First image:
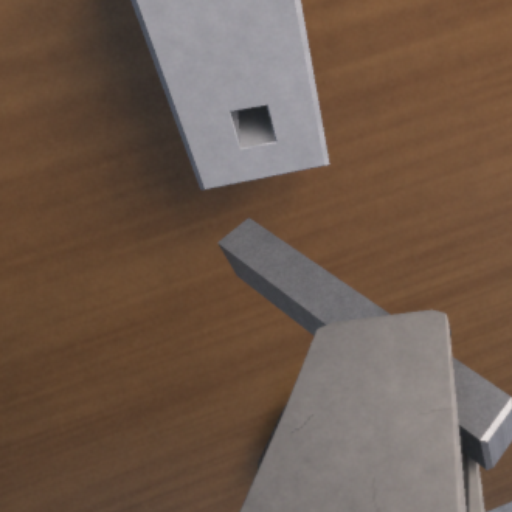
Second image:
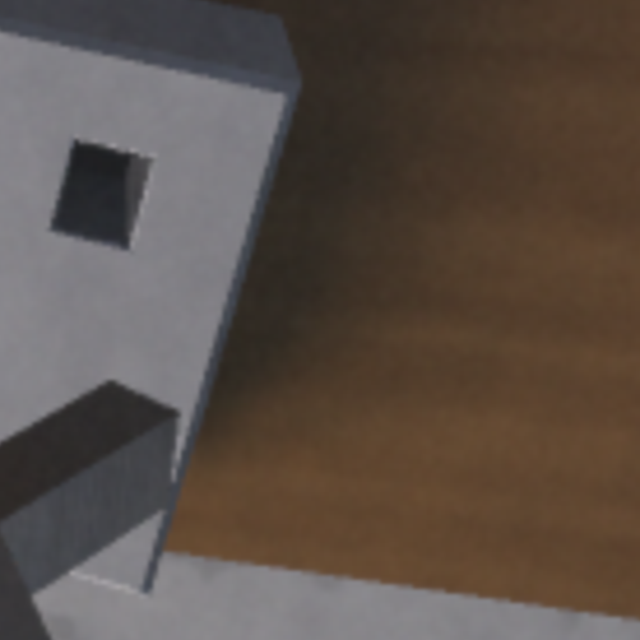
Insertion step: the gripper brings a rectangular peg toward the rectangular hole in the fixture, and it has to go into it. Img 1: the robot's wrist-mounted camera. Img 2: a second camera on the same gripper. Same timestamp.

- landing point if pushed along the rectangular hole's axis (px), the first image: (231, 114)
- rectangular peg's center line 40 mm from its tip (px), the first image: (445, 395)
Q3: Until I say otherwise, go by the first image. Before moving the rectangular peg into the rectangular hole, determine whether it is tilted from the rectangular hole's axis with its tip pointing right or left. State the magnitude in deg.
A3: left, 32°
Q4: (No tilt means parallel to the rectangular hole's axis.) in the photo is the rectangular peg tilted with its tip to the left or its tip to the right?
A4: left
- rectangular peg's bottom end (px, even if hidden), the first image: (240, 245)
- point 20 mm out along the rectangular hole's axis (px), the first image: (261, 197)
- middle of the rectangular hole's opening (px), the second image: (102, 194)
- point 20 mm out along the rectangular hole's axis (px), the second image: (106, 296)
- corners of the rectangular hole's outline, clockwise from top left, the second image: (75, 140), (153, 158), (129, 248), (52, 229)
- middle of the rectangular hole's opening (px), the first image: (253, 127)
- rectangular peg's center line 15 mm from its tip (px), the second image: (20, 515)
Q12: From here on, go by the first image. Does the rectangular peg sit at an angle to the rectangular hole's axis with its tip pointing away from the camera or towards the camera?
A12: away
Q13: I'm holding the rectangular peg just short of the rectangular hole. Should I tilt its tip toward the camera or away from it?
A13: Toward the camera.
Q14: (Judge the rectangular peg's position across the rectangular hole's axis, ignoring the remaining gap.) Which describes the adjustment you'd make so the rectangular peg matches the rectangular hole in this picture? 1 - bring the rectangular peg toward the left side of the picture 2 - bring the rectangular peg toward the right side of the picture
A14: 2
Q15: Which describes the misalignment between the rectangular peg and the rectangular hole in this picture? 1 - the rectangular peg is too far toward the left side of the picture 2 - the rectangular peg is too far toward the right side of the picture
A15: 1
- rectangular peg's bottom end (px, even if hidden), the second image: (142, 440)
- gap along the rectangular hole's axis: 34 mm
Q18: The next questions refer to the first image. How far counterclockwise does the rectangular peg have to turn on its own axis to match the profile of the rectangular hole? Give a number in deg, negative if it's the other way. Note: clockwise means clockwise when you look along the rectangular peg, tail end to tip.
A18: -7
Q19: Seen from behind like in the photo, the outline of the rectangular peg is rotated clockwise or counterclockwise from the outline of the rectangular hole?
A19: counterclockwise
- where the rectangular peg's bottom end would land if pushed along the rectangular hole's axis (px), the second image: (129, 243)
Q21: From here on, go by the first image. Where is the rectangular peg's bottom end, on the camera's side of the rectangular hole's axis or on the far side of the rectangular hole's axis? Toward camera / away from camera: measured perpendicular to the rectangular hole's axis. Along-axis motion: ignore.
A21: camera's side
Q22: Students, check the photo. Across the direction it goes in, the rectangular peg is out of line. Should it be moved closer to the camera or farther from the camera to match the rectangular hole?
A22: Farther
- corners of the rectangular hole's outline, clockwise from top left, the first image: (230, 112), (266, 105), (275, 142), (240, 148)
